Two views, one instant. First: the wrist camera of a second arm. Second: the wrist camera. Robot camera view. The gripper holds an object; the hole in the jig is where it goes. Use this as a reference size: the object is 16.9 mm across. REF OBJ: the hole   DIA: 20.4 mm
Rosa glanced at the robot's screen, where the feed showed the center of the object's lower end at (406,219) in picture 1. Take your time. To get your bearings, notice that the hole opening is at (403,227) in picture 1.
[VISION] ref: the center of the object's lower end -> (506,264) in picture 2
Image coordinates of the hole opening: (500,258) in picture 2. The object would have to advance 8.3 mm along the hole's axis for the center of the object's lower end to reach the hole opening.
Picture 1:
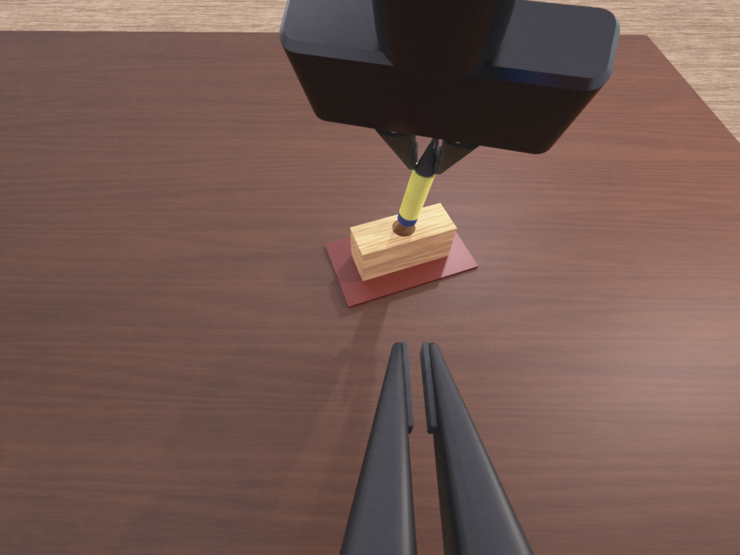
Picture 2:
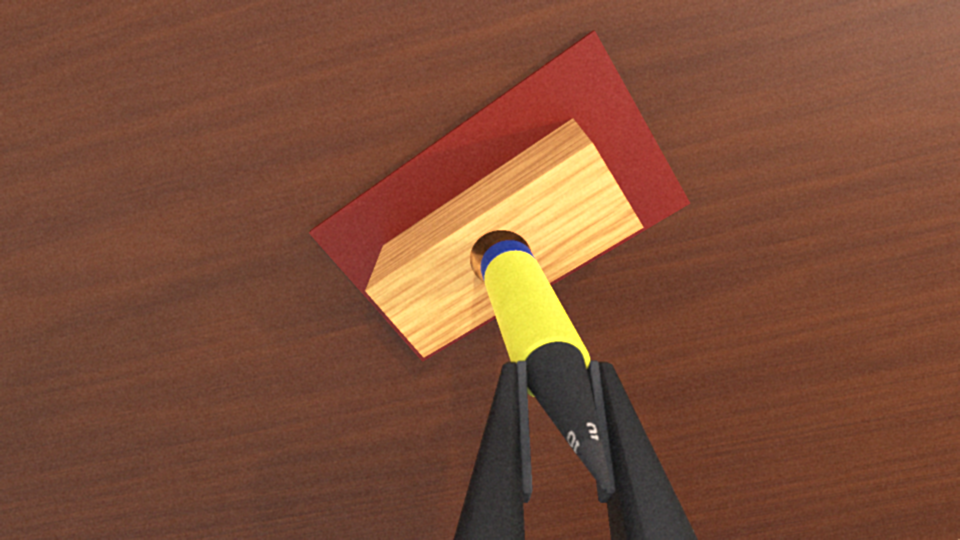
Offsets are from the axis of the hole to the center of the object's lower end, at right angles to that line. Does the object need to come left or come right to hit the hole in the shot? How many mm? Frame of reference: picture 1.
Left, 1.7 mm

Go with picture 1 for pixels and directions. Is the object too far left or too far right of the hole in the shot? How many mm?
Right, 1.7 mm

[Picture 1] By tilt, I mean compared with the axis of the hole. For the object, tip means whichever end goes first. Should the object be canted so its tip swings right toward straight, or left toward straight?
Right

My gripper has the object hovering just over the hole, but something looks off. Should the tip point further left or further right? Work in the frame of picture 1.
Further right.

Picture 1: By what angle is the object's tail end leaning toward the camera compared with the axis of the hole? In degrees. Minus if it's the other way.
+1

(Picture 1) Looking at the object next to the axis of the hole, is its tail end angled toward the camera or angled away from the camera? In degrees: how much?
1° toward

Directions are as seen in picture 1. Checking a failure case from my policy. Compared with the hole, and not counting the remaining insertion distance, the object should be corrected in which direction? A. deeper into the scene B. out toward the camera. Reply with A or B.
B

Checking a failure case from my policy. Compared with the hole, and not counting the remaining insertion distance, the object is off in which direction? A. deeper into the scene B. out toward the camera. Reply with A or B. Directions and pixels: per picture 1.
A

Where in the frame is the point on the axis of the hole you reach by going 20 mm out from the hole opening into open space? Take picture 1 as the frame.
(405,211)

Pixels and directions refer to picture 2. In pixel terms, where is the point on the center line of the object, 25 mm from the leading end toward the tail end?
(524,303)

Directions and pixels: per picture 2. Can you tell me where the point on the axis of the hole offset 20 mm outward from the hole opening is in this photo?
(503,287)

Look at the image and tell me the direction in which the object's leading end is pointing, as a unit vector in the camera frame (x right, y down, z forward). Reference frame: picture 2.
[-0.15, -0.43, 0.89]

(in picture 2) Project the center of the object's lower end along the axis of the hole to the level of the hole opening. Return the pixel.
(505,253)

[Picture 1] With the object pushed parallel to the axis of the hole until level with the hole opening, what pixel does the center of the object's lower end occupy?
(405,226)

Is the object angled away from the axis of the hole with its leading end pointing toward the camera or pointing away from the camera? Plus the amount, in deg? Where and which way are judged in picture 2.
1° toward

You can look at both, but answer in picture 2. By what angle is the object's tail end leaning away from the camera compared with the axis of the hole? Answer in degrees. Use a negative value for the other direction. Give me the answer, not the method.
+1
